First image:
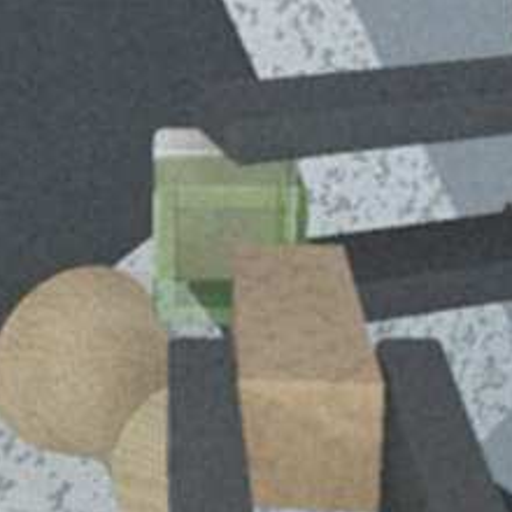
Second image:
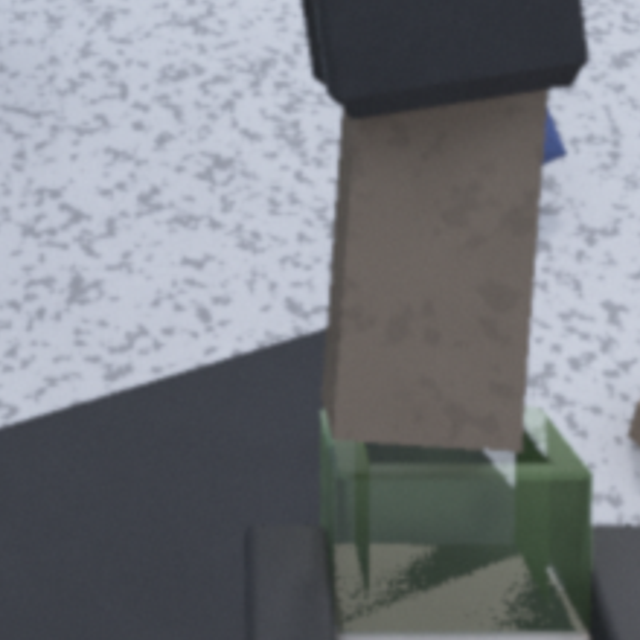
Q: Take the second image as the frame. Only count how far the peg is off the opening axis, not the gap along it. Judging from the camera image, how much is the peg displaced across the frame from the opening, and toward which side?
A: 2.6 mm toward the left

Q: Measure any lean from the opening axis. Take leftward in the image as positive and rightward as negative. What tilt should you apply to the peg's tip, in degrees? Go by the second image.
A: -3°

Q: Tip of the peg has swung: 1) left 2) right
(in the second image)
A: 1

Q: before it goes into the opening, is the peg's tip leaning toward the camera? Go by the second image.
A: yes

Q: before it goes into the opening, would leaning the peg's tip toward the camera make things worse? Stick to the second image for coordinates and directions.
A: yes

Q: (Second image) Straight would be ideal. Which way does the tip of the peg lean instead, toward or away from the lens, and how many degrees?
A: Toward the lens, 3°

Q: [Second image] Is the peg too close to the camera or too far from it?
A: Too close

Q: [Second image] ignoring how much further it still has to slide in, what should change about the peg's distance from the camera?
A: make it farther
